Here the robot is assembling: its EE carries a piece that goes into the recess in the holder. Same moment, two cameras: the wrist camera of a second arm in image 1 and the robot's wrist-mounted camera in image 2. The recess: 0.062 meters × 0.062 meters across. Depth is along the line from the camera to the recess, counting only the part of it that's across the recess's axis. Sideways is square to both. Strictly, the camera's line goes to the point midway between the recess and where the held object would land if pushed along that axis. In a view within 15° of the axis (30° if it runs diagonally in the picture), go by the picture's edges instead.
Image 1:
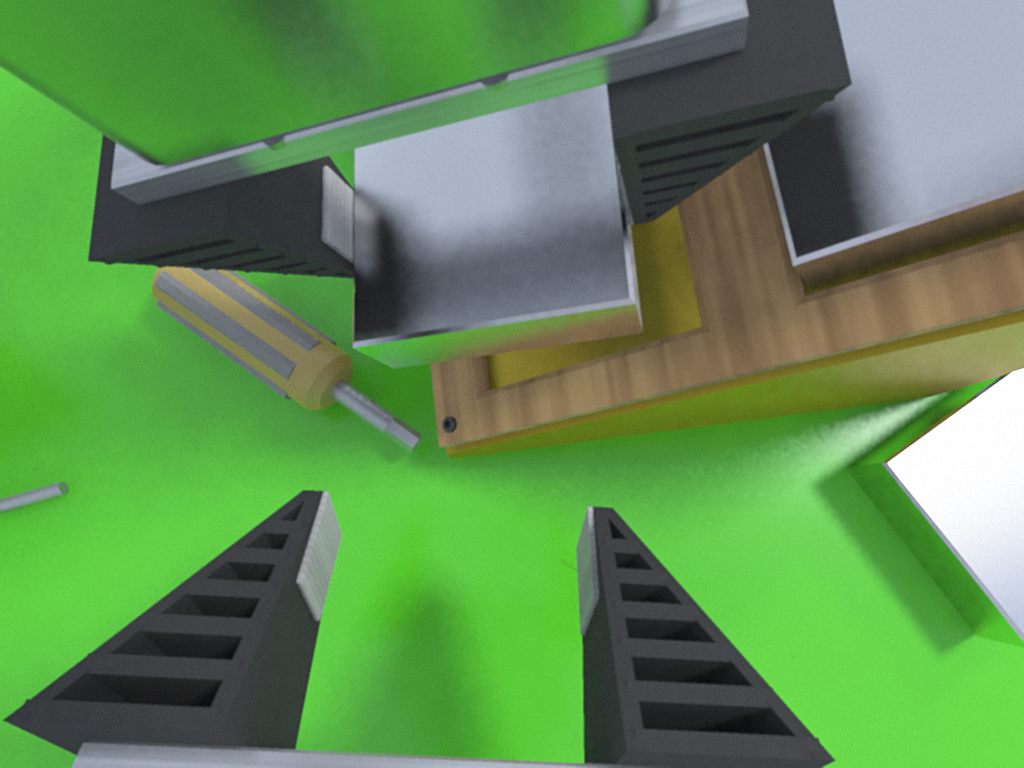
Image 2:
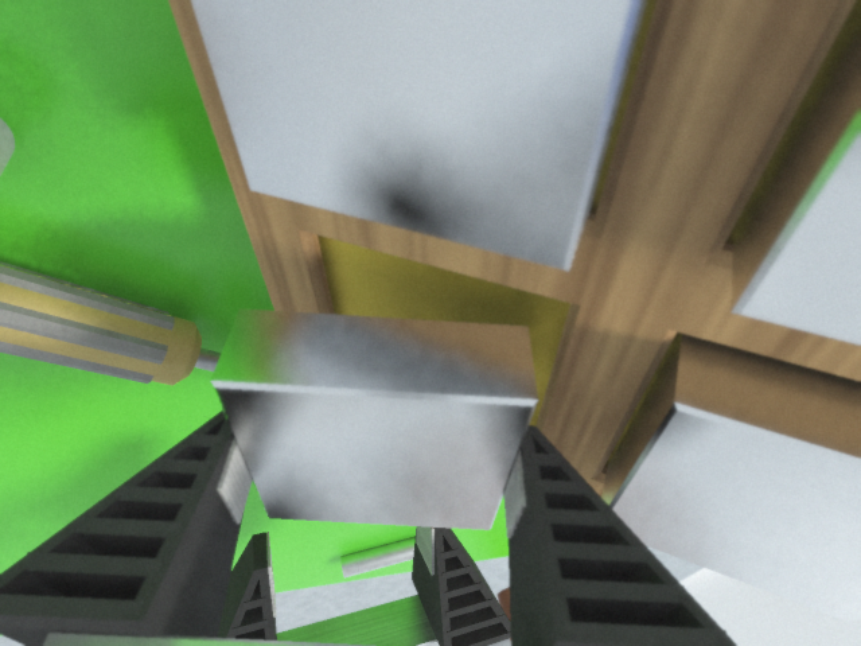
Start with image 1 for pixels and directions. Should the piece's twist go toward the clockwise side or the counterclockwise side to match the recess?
counterclockwise

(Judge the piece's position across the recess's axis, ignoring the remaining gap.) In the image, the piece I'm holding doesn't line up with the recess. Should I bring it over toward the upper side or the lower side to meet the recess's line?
upper

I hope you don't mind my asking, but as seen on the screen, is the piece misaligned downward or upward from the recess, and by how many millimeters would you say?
Downward, 3.6 mm

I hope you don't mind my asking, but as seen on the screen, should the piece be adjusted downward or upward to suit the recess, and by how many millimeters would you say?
Upward, 3.6 mm

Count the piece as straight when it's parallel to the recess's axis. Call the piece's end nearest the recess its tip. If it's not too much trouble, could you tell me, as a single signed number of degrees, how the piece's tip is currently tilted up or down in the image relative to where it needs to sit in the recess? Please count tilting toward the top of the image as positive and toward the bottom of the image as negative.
-15°

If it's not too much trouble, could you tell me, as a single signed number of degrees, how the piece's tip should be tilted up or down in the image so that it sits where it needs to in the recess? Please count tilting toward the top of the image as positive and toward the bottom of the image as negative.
+15°

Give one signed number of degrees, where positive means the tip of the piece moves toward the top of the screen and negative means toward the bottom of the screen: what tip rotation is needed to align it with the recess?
15

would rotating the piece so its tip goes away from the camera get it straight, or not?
no

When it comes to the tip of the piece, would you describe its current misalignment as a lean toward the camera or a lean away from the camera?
Away

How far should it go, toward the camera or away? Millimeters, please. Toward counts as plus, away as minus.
+4.0 mm
